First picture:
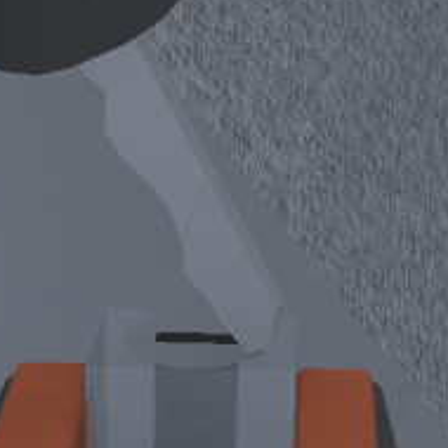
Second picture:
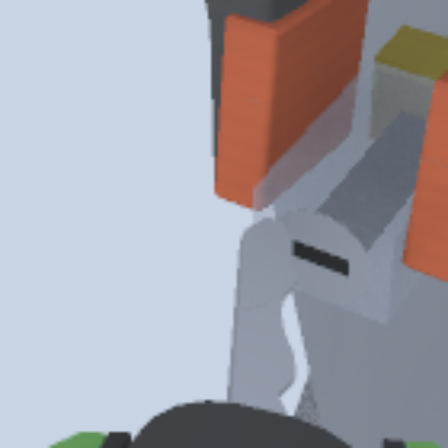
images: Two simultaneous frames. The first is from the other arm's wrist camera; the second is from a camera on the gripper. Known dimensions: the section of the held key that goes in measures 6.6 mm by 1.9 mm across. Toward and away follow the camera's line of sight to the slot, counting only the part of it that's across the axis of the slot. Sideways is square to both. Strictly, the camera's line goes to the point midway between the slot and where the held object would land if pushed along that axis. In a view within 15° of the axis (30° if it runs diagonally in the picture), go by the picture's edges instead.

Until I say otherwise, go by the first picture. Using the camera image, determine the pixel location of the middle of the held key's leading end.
(262, 344)

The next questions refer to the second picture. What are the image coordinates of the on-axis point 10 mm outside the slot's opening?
(275, 312)

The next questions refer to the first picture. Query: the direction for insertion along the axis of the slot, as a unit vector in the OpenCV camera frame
[-0.05, 0.96, 0.29]

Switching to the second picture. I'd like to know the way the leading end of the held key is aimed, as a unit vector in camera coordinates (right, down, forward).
[0.05, -0.73, 0.68]

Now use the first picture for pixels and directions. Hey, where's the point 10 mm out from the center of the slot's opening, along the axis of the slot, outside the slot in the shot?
(198, 228)

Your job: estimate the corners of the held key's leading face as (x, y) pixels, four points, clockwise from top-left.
(255, 342), (275, 336), (268, 347), (248, 353)

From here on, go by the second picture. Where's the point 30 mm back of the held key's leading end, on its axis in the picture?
(260, 436)

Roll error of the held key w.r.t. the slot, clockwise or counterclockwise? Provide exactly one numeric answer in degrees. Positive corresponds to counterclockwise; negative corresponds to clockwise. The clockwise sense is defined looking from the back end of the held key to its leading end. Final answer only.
-18

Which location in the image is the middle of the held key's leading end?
(272, 225)

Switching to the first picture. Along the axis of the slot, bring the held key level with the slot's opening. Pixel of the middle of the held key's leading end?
(261, 352)

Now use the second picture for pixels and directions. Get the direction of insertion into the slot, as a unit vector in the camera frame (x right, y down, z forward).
[0.50, -0.63, 0.59]

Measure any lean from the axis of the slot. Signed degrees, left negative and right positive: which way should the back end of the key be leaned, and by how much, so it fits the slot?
-24°

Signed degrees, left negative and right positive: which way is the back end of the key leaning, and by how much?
+24°

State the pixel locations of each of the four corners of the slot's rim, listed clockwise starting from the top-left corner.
(292, 239), (349, 260), (348, 276), (292, 255)

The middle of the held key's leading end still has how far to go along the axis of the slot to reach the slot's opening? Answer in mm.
0.7 mm

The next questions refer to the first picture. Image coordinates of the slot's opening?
(196, 338)

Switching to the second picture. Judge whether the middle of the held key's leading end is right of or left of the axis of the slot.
Left

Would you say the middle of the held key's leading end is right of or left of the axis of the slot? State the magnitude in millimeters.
Left, 6.3 mm

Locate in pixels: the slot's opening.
(320, 257)

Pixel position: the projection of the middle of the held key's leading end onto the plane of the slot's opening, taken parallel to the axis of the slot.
(275, 221)
